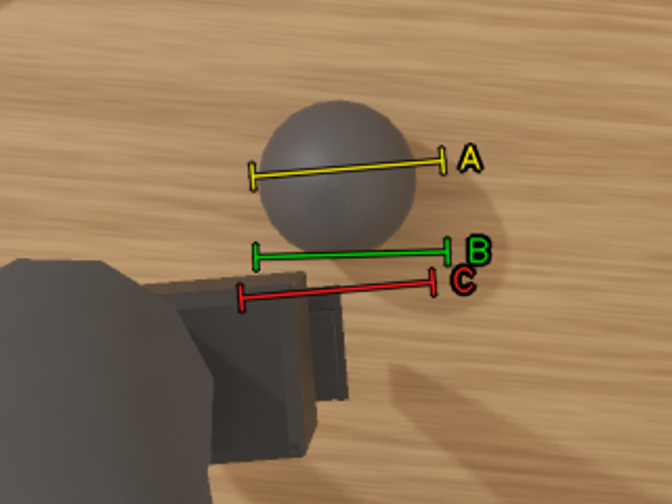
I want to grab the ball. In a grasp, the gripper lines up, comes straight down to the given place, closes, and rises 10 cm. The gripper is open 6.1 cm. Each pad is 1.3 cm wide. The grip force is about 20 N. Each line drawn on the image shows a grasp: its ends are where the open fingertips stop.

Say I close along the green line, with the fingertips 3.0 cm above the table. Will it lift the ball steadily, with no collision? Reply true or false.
false
